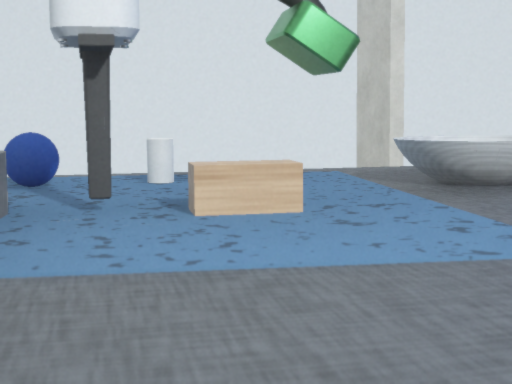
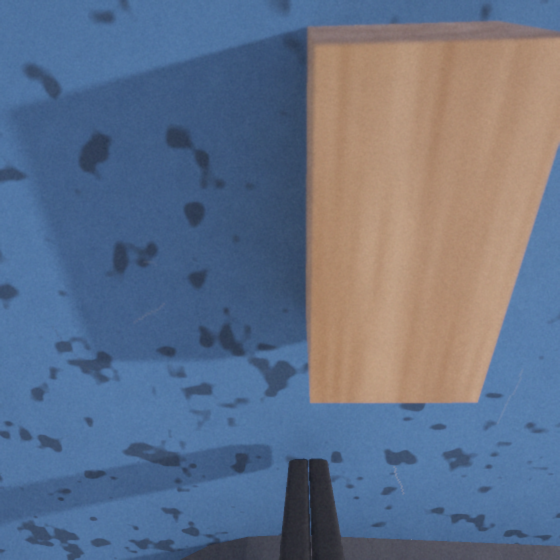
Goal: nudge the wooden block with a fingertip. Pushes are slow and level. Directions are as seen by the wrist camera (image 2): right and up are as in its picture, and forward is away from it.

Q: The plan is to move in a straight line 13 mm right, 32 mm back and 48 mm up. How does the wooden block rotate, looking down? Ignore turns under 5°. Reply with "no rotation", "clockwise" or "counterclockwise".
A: no rotation

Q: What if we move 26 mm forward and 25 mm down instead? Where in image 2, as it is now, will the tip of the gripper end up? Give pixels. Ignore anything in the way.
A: (303, 511)

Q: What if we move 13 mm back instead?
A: (311, 490)

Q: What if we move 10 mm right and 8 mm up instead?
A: (342, 441)

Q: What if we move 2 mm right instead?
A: (316, 469)

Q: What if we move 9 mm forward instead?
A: (306, 456)

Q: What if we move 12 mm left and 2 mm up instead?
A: (267, 463)
